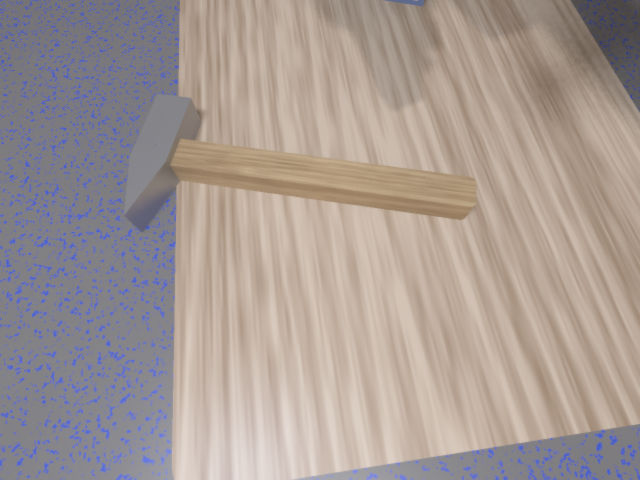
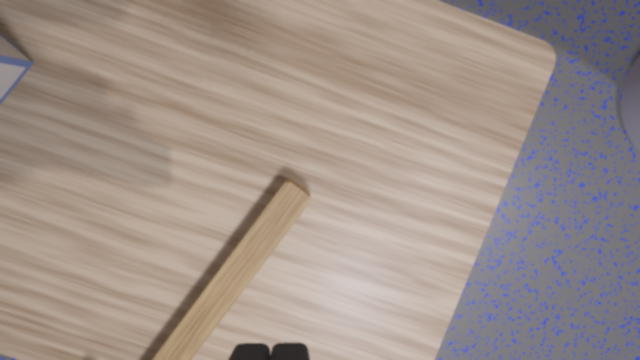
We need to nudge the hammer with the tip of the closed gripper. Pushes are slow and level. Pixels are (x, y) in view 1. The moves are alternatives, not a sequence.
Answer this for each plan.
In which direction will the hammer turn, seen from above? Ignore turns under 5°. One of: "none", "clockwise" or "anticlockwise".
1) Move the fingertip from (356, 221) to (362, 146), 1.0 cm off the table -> anticlockwise
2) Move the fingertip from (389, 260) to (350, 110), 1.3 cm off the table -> anticlockwise
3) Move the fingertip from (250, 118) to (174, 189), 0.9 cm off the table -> clockwise
